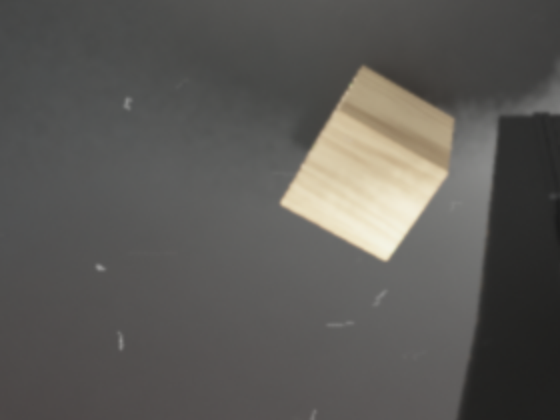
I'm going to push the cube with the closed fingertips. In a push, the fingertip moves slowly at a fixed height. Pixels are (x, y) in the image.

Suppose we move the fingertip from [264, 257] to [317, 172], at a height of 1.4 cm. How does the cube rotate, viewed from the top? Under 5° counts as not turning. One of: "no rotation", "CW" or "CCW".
CW
